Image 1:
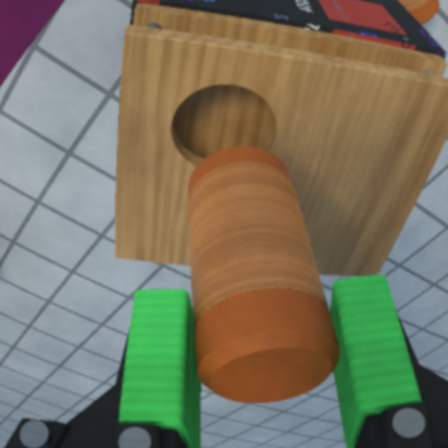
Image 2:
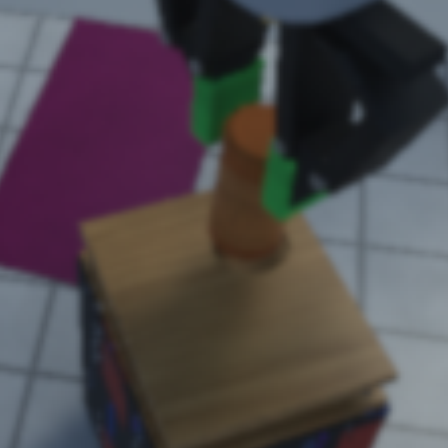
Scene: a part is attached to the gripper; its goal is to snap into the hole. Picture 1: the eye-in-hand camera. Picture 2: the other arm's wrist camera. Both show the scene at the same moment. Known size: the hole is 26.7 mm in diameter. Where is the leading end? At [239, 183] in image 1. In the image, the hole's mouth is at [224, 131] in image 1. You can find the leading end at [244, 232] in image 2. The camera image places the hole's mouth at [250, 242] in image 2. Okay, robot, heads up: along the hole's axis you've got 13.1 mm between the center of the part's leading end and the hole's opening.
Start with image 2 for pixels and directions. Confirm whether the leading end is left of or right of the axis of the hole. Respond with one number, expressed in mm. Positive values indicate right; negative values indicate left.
-2.4
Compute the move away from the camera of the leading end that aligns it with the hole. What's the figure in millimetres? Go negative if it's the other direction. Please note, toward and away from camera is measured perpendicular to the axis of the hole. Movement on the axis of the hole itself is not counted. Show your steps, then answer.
Image 2: leading end at [244, 232], hole at [250, 242]
Image 1: leading end at [239, 183], hole at [224, 131]
Let g be the gap along the axis, d the offset away from image 2's camera, and s the offset to the right in image 2
s ≈ -2.4 mm
In image 2 it looks 2.9 mm out along the axis: 0.61 g + 0.79 d = 2.9
In image 1 it looks 12.4 mm out along the axis: 0.56 g - 0.56 d - 0.61 s = 12.4
Solving: g = 13.1 mm, d = -6.4 mm
=> 6.4
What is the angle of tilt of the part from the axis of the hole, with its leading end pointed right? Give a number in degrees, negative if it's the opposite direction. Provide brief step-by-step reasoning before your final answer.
Leading end at [244, 232]
50 mm back along its center line: [266, 131]
If it were straight, that would be at [263, 125]
The difference has a component of 4.9 px right
At about 3.53 px/mm, that's 4.9 / 3.53 = 1.4 mm
Its back end leans asin(1.4 / 50) = 2° that way, so its leading end points left
=> -2
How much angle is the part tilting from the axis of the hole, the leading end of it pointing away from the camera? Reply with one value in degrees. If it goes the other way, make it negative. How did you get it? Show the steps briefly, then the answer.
If it were straight, the part would be seen about 38° from end-on
It's seen about 36° from end-on
Its back end leans 38 - 36 = 2° closer to the camera, so its leading end points farther from the camera
=> 2
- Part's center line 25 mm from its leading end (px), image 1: [252, 263]
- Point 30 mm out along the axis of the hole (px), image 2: [260, 185]
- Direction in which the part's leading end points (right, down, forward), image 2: [-0.02, 0.60, 0.80]
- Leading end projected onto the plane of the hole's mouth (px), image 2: [240, 256]
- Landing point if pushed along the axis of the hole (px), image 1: [237, 150]
